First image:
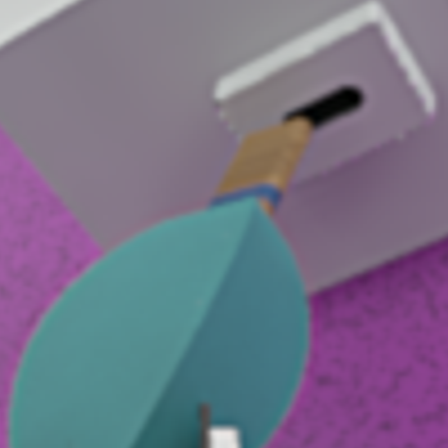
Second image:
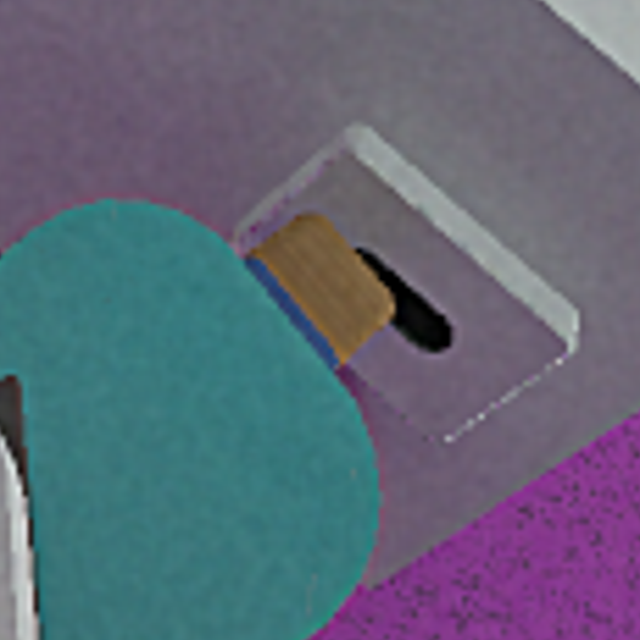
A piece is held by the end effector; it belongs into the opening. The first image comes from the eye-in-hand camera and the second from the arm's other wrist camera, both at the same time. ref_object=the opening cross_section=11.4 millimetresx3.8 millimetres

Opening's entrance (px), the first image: (323, 111)
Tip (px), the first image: (278, 135)
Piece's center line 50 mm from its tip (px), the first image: (137, 410)
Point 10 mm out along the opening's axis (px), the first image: (318, 154)
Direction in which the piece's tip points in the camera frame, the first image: [0.36, -0.78, 0.51]
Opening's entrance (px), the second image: (393, 300)
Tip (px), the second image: (345, 265)
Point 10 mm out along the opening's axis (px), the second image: (374, 369)
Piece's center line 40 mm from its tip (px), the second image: (121, 455)
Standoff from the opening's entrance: 3 mm
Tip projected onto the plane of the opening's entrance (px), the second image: (352, 244)
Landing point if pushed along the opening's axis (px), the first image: (280, 121)
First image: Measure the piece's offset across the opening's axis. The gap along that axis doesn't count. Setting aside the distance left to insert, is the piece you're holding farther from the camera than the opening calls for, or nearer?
Farther
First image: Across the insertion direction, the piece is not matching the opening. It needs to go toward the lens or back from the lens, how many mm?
Toward the lens, 2 mm.
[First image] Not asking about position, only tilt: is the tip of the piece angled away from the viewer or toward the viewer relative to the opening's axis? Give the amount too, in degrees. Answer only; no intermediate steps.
Toward, 9°
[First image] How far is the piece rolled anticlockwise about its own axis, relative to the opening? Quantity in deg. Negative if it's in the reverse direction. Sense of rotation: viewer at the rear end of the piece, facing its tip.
-1
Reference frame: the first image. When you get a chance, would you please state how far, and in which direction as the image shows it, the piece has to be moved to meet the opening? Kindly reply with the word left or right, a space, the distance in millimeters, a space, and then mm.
right 6 mm
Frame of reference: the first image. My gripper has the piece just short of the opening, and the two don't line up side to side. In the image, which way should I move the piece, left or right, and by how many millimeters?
Right, 6 mm
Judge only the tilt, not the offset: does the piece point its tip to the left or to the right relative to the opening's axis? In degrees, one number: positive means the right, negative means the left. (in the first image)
14
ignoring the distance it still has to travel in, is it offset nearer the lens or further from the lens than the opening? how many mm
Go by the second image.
nearer the lens, 4 mm
